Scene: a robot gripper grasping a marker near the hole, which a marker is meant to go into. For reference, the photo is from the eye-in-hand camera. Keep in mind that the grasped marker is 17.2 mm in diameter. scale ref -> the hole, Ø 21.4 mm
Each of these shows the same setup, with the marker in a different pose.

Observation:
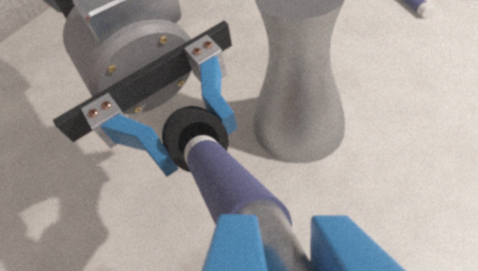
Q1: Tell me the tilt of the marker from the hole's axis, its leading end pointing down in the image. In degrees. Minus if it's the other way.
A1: -1.5
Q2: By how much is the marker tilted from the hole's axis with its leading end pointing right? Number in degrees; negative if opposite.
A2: 0.1
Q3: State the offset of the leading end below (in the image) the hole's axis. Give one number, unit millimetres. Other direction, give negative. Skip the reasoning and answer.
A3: 2.9
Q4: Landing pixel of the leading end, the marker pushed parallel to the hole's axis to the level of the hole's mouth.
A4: [198, 148]
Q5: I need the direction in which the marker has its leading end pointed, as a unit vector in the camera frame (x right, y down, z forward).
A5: [-0.25, -0.04, 0.97]

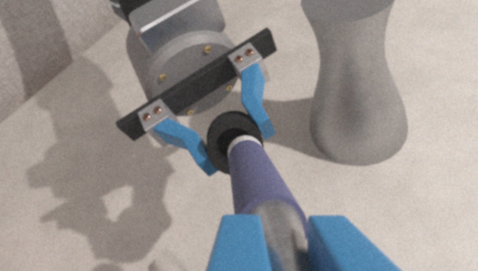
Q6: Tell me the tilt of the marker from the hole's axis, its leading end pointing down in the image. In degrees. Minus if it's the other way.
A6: 0.1
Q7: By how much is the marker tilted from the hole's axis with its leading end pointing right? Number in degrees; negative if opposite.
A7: -1.3
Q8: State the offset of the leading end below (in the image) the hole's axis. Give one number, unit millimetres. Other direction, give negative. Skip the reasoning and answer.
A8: -1.6
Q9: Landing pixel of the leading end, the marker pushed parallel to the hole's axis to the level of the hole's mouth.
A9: [243, 144]
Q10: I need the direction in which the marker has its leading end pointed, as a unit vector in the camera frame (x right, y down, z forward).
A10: [-0.04, -0.03, 1.00]

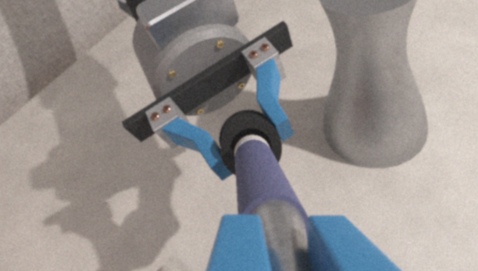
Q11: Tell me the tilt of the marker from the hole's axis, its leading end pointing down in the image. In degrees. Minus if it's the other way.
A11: 0.0
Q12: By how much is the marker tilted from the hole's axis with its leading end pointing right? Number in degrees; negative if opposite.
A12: 0.0
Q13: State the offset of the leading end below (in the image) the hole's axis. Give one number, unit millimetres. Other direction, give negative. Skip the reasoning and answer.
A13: 0.0
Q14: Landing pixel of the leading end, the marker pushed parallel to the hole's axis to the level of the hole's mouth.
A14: [251, 149]
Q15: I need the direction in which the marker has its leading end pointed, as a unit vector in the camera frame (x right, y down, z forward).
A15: [-0.01, -0.03, 1.00]

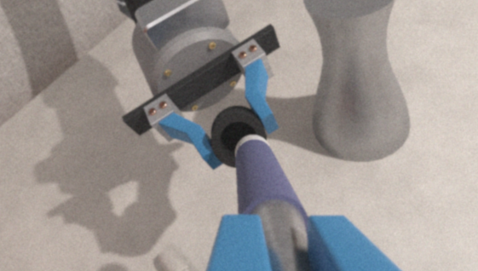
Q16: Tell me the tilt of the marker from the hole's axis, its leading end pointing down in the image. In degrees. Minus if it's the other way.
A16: -0.1
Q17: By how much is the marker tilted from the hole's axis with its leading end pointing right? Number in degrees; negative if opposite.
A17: 0.2
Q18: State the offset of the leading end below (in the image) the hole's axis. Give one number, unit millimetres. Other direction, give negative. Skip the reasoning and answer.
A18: 0.9
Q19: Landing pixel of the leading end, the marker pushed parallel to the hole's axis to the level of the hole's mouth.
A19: [249, 142]
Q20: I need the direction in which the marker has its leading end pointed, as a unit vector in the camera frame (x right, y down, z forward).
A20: [-0.01, -0.03, 1.00]

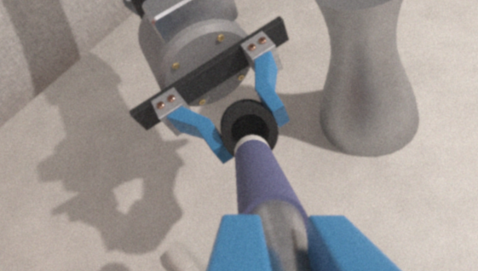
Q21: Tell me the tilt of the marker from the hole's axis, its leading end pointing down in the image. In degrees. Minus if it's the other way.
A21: 0.0
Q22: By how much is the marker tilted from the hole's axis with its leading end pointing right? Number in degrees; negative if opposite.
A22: 0.0
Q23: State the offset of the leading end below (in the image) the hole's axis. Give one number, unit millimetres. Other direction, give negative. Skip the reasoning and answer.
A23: 5.6
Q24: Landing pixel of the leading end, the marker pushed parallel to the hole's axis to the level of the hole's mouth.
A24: [249, 143]
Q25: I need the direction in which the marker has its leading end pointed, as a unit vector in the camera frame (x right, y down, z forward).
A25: [-0.01, -0.03, 1.00]

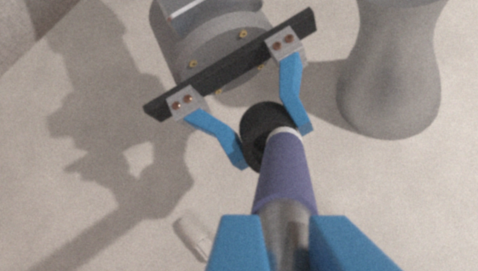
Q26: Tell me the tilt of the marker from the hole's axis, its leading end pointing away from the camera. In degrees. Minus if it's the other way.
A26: 12.4
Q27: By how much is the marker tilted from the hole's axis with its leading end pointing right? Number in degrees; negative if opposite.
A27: 4.9
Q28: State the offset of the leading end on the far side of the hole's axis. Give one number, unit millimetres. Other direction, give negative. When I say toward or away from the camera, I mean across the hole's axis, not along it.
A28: -7.1
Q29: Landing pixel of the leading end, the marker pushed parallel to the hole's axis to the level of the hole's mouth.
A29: [281, 134]
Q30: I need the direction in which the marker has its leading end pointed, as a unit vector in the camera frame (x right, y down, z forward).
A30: [0.14, -0.08, 0.99]

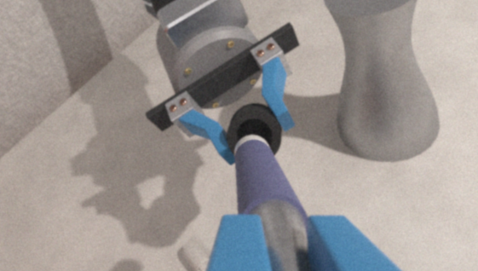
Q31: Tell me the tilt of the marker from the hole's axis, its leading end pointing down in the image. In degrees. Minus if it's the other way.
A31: 0.2
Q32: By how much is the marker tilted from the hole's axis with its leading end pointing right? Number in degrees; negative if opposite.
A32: -5.5
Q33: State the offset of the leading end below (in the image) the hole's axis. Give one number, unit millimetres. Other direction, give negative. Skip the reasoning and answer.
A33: 2.1
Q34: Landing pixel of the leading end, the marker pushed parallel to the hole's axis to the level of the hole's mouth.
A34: [254, 140]
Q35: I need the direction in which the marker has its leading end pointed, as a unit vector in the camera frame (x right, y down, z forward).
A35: [-0.01, -0.03, 1.00]

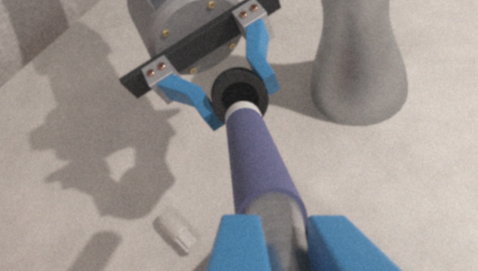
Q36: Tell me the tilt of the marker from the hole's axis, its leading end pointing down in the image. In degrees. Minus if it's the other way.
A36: -5.1
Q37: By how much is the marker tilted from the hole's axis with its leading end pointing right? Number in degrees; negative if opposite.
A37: -1.3
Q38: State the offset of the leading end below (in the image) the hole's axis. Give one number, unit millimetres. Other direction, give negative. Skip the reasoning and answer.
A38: 4.6
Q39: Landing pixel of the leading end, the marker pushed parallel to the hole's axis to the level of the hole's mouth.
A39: [240, 109]
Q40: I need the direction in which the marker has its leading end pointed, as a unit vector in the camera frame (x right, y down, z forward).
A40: [-0.06, -0.20, 0.98]
